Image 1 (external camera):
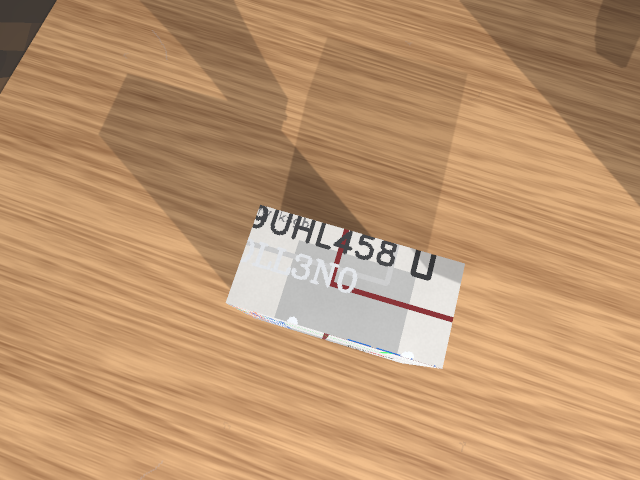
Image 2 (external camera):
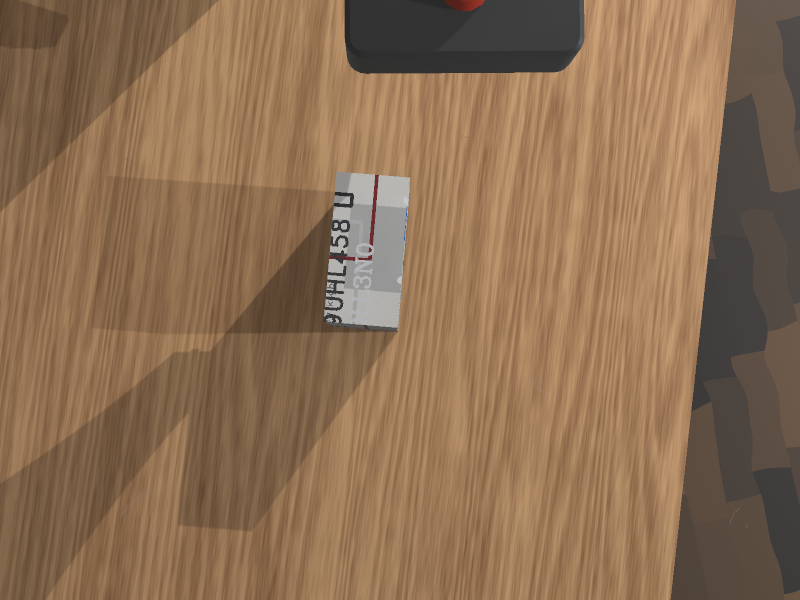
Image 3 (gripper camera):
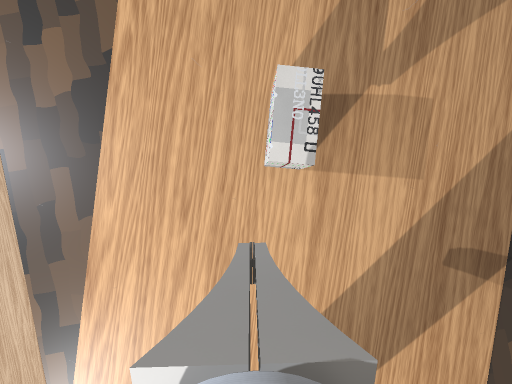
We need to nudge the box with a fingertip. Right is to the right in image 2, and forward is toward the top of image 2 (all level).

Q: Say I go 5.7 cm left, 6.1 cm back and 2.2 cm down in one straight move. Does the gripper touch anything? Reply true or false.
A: false
